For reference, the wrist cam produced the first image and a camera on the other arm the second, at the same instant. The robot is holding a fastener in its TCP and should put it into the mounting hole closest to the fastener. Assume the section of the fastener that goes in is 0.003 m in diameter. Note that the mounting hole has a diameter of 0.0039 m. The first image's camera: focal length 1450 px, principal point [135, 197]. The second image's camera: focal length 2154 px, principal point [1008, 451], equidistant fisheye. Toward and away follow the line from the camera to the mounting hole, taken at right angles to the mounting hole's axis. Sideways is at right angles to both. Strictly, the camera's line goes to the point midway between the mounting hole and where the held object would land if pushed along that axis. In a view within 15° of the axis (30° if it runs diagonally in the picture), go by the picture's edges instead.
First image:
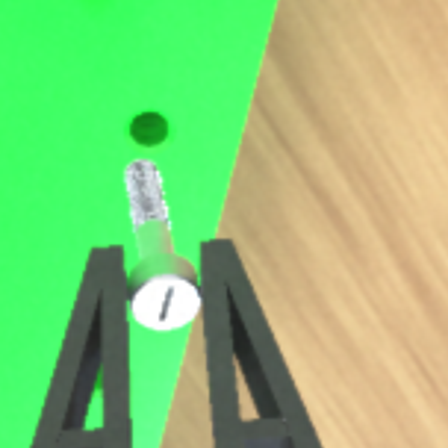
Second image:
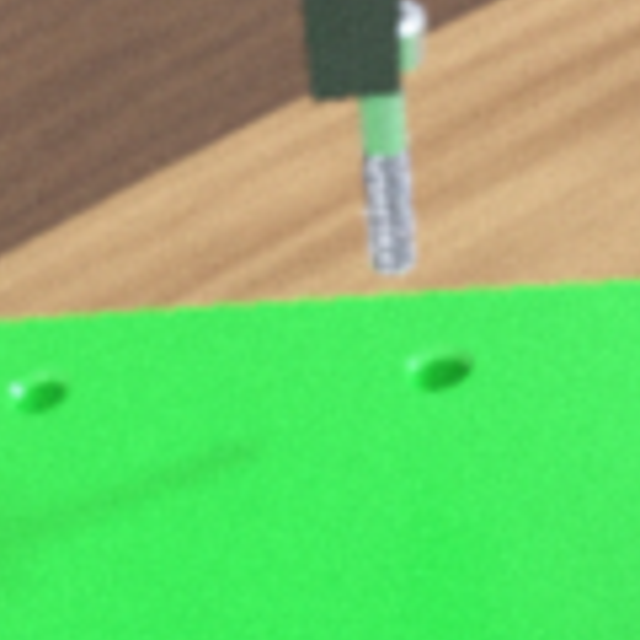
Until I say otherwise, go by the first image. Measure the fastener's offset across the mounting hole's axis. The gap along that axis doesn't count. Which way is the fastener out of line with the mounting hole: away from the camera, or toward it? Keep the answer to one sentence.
It is out of line toward the camera.
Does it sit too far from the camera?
No.
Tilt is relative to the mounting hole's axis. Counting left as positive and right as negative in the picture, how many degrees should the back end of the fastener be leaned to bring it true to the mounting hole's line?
2°
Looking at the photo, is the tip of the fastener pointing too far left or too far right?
It's pointing too far left.
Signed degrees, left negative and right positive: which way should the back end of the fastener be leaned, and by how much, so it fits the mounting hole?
-2°
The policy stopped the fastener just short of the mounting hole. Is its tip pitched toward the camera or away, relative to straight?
Its tip is pitched toward the camera.
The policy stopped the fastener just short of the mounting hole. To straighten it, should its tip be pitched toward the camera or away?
Its tip should be pitched away from the camera.
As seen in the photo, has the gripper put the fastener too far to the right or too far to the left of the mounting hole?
It has put it too far to the left.
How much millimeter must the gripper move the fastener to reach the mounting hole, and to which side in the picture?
1.2 mm to the right
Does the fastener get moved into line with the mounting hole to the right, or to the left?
right
